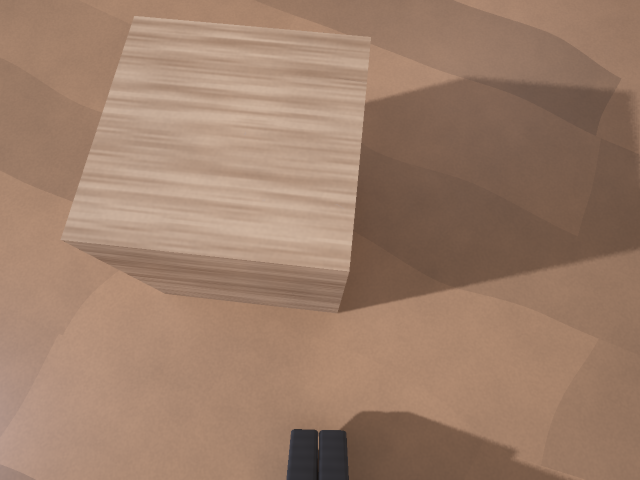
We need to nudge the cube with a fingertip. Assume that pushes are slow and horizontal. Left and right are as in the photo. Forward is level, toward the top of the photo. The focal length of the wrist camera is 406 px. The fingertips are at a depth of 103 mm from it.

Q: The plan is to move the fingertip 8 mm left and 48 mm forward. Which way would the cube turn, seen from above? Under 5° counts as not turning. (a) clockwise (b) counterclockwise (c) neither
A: b

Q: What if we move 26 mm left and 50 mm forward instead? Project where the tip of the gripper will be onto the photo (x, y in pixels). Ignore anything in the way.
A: [230, 262]

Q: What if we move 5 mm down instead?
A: [318, 447]

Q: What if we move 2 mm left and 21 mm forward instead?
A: [312, 365]

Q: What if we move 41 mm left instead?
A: [158, 450]
